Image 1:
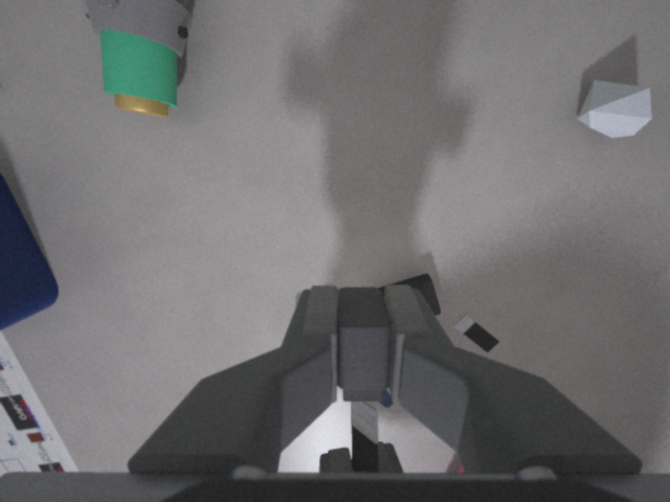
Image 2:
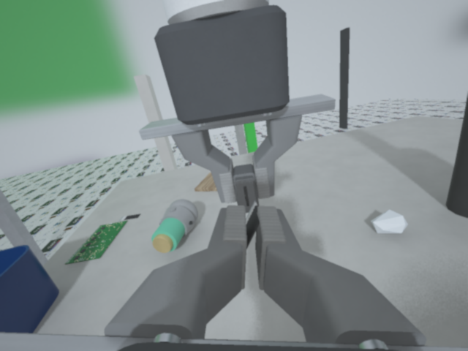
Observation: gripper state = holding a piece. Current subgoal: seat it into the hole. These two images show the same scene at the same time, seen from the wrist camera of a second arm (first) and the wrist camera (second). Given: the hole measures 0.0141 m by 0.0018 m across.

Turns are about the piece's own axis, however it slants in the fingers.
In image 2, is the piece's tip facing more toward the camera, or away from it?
Away
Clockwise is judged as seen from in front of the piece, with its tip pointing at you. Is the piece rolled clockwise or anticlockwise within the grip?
Anticlockwise
